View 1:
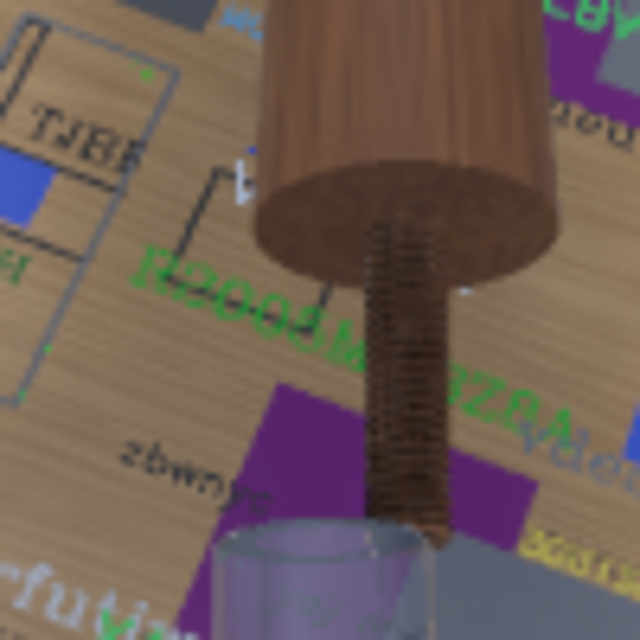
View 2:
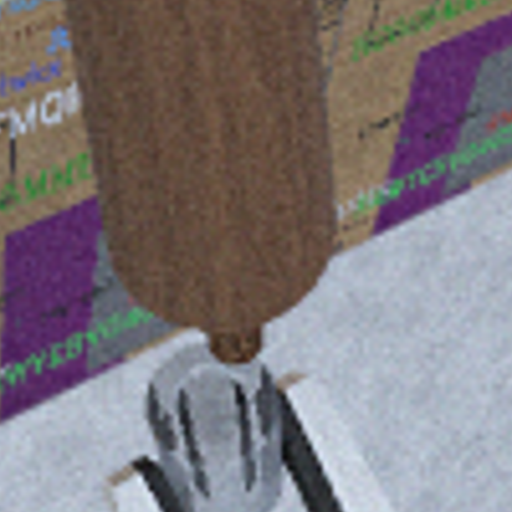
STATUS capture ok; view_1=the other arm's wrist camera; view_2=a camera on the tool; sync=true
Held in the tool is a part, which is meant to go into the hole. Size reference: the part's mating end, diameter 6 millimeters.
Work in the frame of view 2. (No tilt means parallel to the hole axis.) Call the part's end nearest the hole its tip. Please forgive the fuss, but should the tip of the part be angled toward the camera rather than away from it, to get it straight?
No
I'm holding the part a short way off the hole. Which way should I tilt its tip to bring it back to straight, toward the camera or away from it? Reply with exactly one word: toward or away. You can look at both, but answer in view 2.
away
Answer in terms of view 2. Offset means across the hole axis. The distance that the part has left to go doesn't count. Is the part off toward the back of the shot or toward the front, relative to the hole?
Toward the back
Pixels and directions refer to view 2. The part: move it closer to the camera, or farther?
Closer
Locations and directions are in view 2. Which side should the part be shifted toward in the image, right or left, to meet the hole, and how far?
Left, 3 mm
